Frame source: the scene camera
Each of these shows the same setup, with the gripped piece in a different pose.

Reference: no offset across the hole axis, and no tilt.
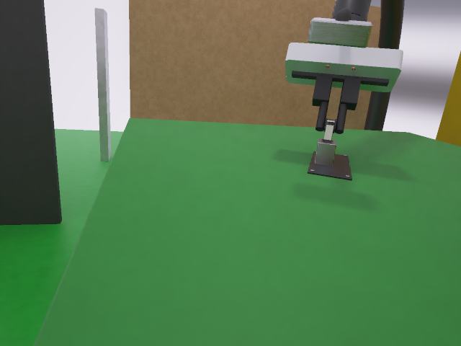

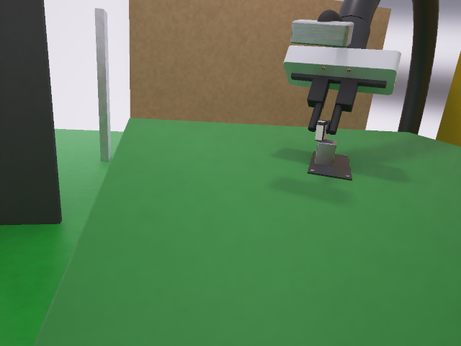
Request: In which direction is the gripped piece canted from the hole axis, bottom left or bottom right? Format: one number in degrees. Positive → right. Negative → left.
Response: 2.3
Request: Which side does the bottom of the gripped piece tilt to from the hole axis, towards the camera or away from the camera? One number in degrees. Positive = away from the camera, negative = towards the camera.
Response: -0.9
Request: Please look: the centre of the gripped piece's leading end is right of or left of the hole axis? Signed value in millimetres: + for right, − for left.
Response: -9
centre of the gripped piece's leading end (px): (320, 140)
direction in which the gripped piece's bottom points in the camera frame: [-0.05, 0.96, 0.29]

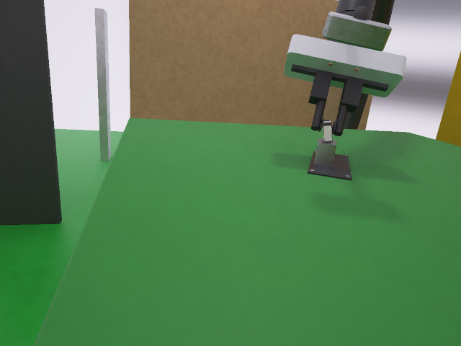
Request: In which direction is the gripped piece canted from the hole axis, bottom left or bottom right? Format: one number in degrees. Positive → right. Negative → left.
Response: 12.0
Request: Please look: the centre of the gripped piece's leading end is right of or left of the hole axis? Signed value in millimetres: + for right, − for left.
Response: 1
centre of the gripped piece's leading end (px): (327, 140)
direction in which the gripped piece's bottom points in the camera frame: [0.12, 0.96, 0.25]

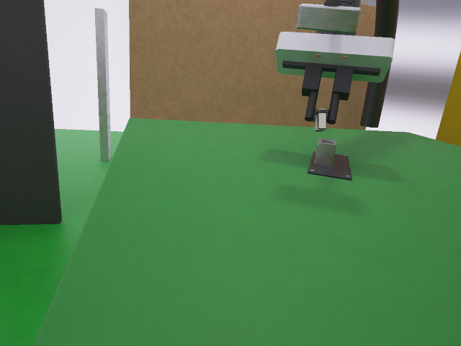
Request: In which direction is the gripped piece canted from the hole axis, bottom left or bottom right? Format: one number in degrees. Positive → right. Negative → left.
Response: 9.2
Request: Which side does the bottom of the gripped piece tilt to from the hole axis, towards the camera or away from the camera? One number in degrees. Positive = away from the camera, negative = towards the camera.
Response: -17.7
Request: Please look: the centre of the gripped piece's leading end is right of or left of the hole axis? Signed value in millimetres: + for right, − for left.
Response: -11
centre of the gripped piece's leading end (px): (320, 130)
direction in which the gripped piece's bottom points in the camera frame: [-0.01, 1.00, -0.02]
